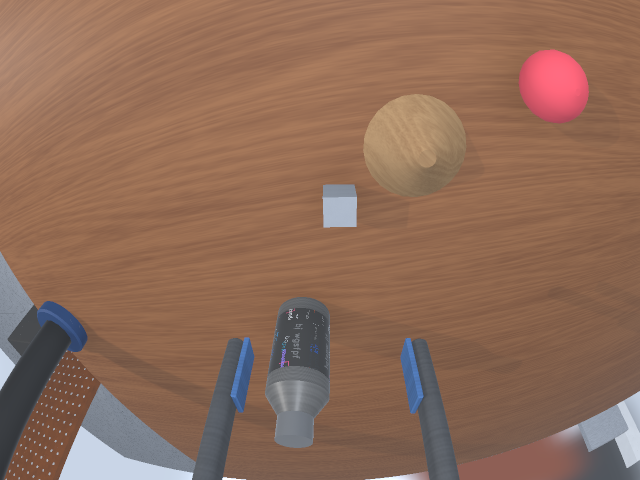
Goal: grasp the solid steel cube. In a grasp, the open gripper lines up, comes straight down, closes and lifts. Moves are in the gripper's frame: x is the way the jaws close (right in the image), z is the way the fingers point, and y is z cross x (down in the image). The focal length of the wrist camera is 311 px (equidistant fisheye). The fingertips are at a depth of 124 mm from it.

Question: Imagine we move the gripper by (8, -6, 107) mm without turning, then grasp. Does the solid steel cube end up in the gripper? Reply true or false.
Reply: false
